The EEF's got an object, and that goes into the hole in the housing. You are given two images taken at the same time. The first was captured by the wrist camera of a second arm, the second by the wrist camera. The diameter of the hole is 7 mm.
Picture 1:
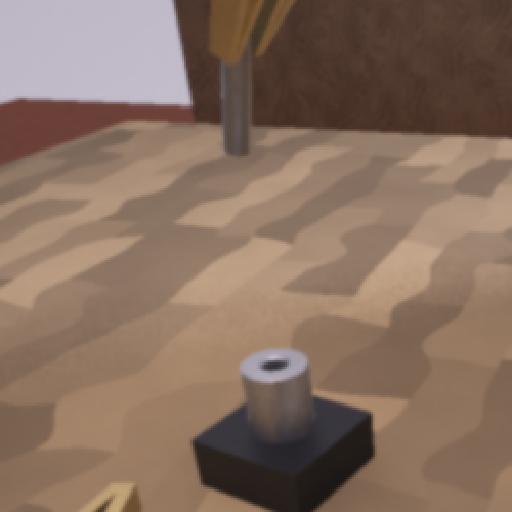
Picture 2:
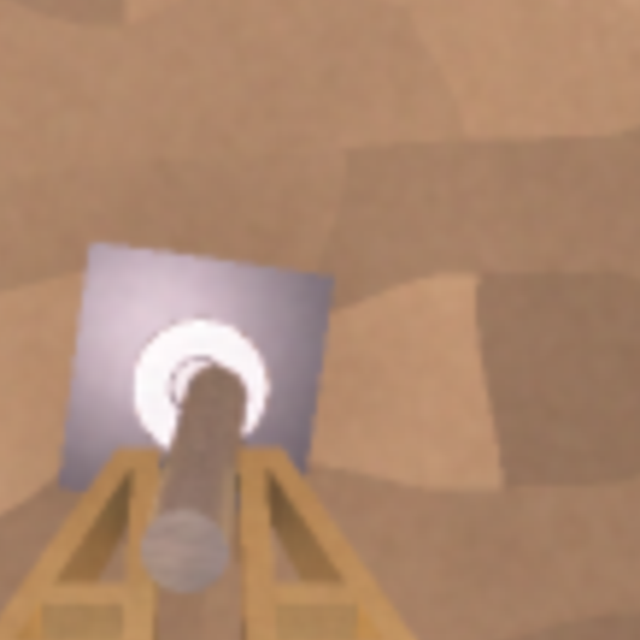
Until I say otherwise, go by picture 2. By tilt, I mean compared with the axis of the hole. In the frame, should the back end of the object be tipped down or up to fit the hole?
up
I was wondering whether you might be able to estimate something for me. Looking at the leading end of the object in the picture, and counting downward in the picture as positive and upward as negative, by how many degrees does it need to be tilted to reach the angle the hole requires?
+13.5°
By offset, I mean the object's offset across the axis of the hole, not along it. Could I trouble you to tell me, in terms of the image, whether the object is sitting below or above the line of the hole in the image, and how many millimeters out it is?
Above, 1.5 mm
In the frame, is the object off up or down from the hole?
up
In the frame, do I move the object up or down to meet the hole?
down
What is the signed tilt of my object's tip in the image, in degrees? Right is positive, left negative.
5.6°
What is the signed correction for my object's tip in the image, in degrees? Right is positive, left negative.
-5.6°
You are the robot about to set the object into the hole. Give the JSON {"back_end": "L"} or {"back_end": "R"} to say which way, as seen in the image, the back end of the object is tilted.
{"back_end": "L"}
